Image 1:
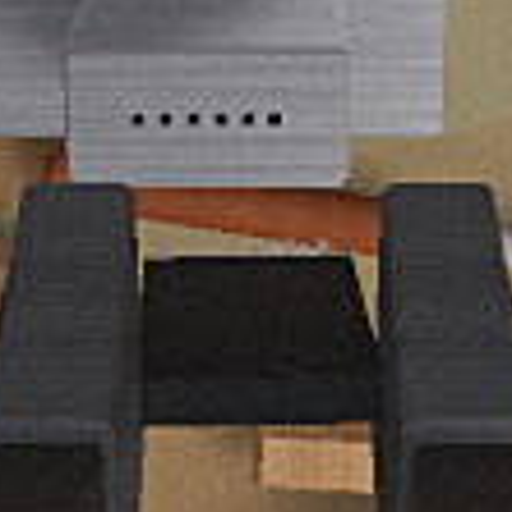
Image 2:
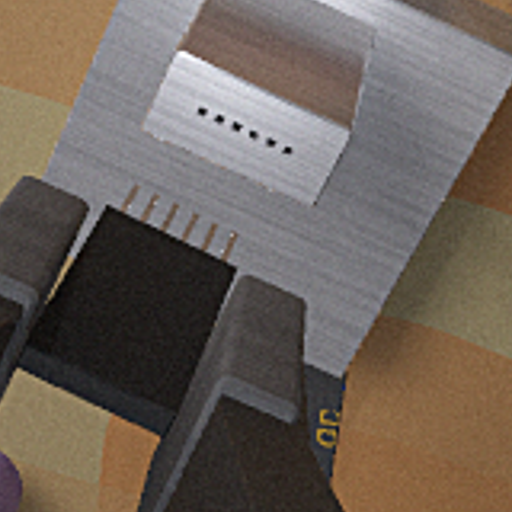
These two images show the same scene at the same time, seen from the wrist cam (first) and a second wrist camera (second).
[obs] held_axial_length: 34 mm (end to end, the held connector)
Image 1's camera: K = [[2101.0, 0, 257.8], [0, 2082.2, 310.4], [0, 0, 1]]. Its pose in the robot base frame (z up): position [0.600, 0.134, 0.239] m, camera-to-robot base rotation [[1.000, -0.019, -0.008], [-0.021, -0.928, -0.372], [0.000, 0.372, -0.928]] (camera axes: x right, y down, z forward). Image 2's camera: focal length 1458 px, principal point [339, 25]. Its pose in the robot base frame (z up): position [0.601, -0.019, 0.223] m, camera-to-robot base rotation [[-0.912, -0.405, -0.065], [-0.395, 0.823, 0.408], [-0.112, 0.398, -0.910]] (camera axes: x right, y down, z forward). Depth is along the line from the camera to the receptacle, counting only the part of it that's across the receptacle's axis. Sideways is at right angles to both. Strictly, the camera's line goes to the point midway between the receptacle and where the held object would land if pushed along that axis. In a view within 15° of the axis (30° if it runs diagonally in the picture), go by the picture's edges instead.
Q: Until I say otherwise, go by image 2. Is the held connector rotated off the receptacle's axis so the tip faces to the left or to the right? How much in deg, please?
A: 3° right

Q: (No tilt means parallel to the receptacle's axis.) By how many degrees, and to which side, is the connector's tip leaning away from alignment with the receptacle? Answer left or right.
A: 3 degrees, right

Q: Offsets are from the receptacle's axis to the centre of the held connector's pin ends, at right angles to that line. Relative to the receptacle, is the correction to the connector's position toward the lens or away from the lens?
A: Away from the lens

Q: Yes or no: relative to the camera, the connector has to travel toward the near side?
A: No

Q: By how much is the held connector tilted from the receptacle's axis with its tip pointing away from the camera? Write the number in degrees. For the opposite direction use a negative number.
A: -2

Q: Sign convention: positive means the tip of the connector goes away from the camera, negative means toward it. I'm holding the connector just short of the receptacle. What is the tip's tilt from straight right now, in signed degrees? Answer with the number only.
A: -2

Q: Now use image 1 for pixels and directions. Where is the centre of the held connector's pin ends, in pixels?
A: [243, 246]

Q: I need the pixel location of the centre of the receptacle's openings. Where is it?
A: [206, 119]

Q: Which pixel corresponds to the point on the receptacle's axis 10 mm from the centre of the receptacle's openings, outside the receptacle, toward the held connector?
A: [203, 151]

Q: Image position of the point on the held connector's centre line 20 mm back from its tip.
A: [254, 331]

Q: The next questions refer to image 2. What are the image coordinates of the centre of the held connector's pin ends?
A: [185, 211]

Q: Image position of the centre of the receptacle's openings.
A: [245, 131]

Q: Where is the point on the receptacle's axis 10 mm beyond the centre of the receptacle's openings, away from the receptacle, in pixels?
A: [231, 167]

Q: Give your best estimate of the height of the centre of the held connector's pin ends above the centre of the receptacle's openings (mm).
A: 28

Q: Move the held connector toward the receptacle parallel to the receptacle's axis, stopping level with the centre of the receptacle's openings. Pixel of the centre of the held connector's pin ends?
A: [228, 105]

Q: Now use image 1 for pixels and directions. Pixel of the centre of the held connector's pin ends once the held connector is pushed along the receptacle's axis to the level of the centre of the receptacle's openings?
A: [245, 145]
